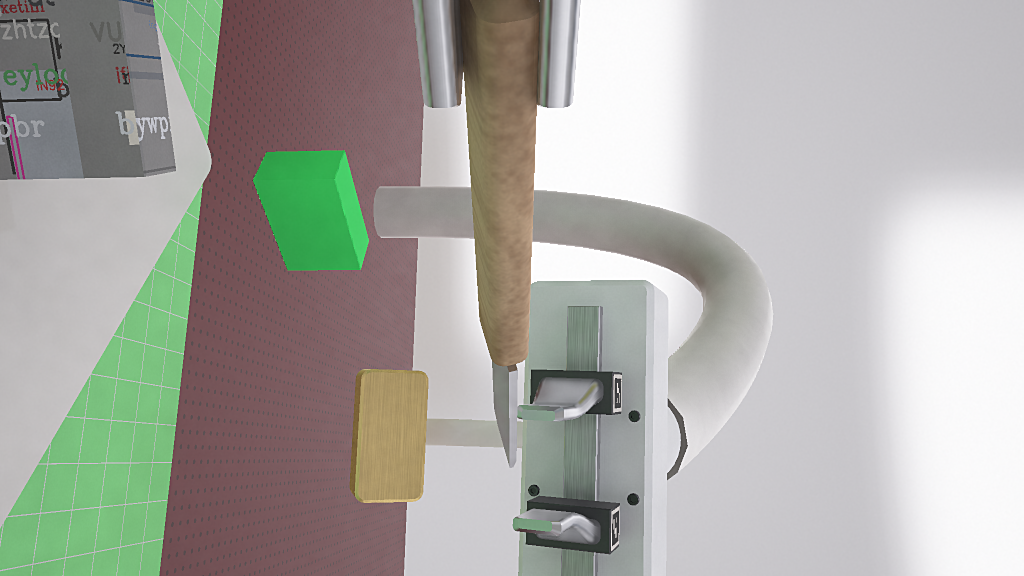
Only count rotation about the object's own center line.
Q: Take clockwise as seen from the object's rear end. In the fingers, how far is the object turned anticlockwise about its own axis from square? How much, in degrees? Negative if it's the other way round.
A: +15
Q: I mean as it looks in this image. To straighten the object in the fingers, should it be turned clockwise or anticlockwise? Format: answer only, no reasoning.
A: Clockwise
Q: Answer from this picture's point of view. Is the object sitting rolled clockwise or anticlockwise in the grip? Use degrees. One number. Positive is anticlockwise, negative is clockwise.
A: +15
